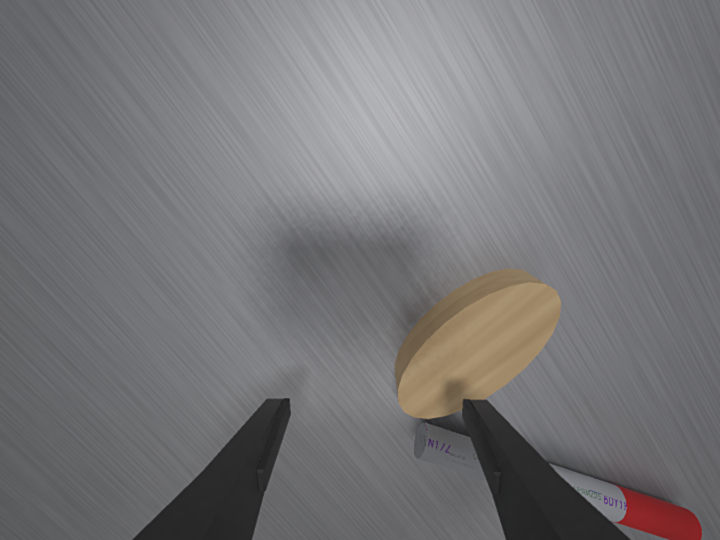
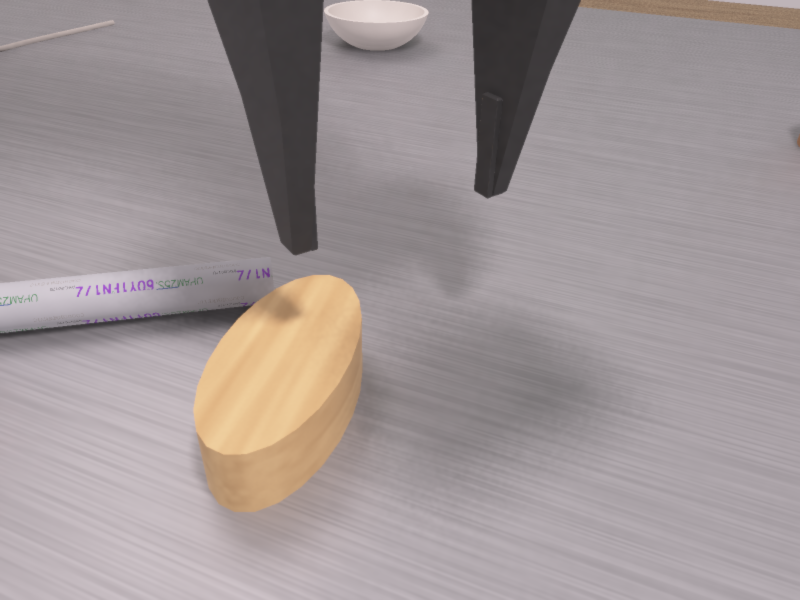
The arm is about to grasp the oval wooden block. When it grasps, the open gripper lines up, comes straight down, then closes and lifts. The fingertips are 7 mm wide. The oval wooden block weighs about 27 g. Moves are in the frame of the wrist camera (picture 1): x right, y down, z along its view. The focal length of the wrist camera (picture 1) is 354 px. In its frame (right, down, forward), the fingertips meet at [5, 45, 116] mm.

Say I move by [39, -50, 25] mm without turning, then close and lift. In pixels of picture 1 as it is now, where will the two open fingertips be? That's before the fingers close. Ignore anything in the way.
[401, 255] and [543, 254]

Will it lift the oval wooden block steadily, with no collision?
No.
